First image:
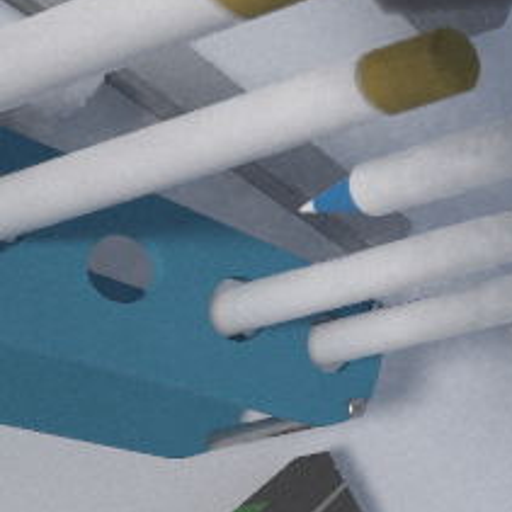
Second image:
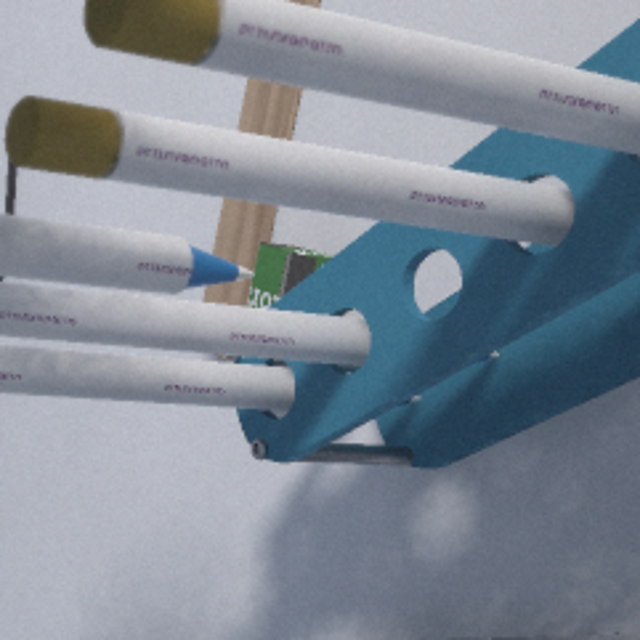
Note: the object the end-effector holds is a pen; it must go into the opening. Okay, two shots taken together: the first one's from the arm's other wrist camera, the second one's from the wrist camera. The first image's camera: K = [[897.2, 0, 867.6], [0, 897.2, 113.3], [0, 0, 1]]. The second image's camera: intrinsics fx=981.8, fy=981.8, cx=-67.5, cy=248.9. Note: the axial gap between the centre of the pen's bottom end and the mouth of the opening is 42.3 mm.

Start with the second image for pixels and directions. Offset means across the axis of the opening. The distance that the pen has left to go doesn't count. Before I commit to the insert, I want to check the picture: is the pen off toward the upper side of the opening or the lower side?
It's off toward the lower side in the picture.

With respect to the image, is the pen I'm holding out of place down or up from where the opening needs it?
down

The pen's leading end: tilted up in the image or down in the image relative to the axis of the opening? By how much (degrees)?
0°
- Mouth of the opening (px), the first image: [127, 267]
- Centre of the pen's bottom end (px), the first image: [302, 209]
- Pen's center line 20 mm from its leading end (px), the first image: [387, 184]
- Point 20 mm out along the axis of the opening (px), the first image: [203, 244]
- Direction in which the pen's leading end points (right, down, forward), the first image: [-0.94, 0.26, 0.24]
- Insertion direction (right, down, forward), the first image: [-0.94, 0.26, 0.23]
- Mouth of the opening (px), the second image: [430, 284]
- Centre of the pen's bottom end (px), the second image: [252, 274]
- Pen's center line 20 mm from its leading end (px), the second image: [158, 263]
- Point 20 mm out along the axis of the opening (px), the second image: [350, 274]
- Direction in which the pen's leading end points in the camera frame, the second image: [0.94, 0.11, 0.33]
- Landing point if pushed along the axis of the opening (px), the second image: [430, 295]
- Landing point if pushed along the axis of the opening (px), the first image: [136, 259]
